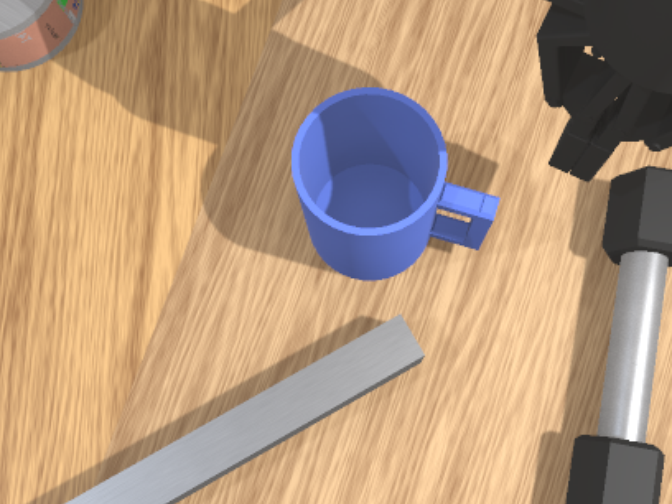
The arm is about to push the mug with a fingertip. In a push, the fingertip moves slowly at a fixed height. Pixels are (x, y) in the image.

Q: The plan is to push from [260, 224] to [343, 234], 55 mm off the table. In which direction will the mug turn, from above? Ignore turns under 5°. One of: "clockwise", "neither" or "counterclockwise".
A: counterclockwise
